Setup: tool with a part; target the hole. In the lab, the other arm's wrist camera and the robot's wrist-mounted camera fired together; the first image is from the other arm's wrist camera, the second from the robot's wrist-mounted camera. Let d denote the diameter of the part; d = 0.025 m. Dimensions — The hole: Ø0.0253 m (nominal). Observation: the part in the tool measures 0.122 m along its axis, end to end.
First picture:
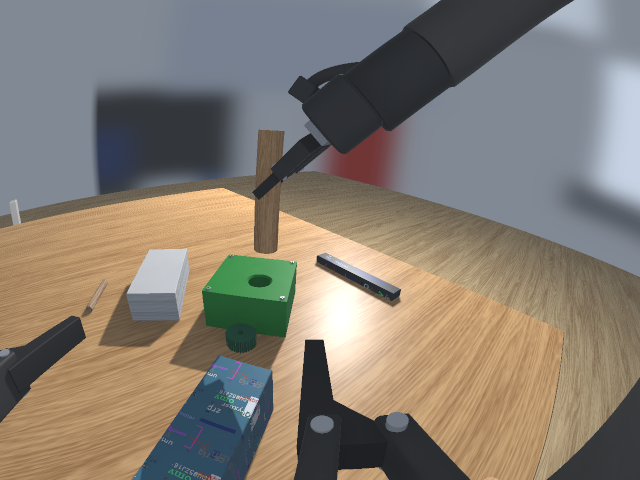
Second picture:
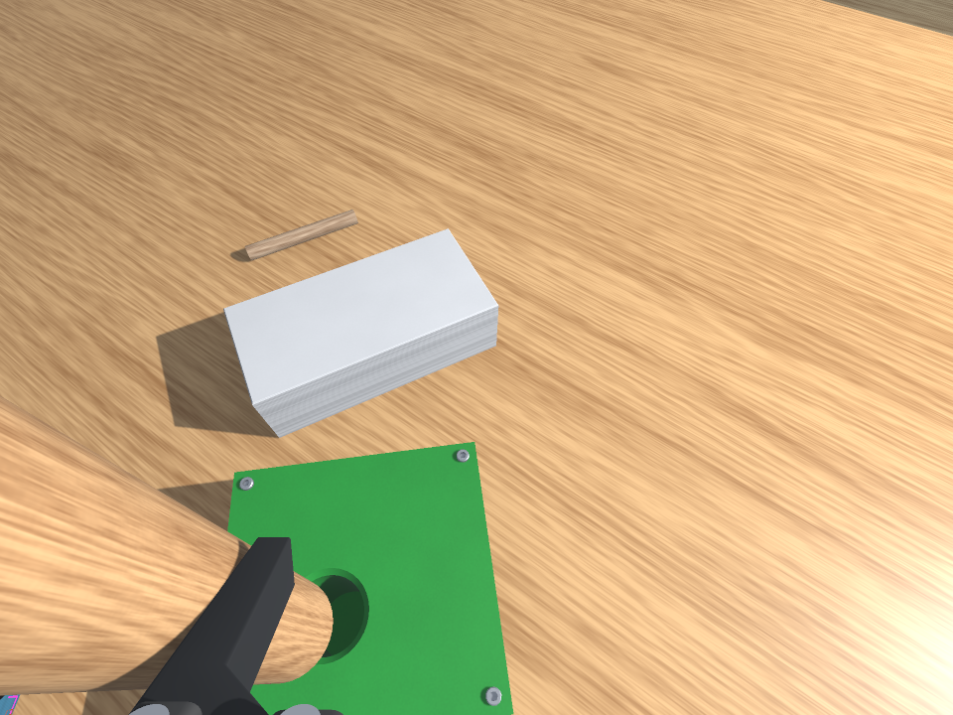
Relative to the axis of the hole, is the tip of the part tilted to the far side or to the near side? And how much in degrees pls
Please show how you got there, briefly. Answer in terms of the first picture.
If it were straight, the part would be seen about 66° from end-on
It's seen about 67° from end-on
Its rear end leans 67 - 66 = 1° to the far side, so its tip points to the near side
Answer: near side, 1°
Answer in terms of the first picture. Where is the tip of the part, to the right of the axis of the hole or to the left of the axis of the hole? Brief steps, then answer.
Tip at [265, 249], hole at [259, 280]
Gap along the axis ≈ 39.4 mm
Pushed straight in, it lands at [265, 281]
Its miss has a component of 5.9 px right
Scale that way ≈ 0.9 px/mm
Offset = 5.9 / 0.9 = 6.6 mm
Answer: right
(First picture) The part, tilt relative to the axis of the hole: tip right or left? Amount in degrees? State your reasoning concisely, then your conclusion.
Tip at [265, 249]
50 mm back along its center line: [267, 202]
If it were straight, that would be at [267, 202]
The difference has a component of 0.3 px right
At about 1.0 px/mm, that's 0.3 / 1.0 = 0.3 mm
Its rear end leans asin(0.3 / 50) = 0° that way
Answer: 0°
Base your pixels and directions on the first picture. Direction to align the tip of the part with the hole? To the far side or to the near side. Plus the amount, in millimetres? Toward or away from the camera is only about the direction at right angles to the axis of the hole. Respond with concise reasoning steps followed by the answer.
The first picture: tip at [265, 249], hole at [259, 280]
The second picture: tip at [285, 628], hole at [325, 614]
Let g be the gap along the axis, d the offset away from the first picture's camera, and s the offset to the right in the first picture
s ≈ 6.6 mm
In the first picture it looks 33.1 mm out along the axis: 0.87 g + 0.5 d - 0.01 s = 33.1
In the second picture it looks 8.2 mm out along the axis: 0.27 g - 0.75 d - 0.61 s = 8.2
Solving: g = 39.3 mm, d = -2.1 mm
Answer: far side, 2.1 mm
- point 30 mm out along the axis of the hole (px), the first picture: [259, 256]
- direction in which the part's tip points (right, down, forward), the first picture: [-0.09, 0.93, 0.35]
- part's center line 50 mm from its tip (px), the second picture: [202, 606]
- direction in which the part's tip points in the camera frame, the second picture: [-0.01, 0.52, 0.85]
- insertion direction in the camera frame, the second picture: [0.00, 0.53, 0.85]
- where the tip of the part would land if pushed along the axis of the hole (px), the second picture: [322, 637]
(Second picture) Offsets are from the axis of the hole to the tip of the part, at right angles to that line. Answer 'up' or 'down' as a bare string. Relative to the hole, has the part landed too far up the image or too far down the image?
down
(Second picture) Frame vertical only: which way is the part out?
Toward the bottom
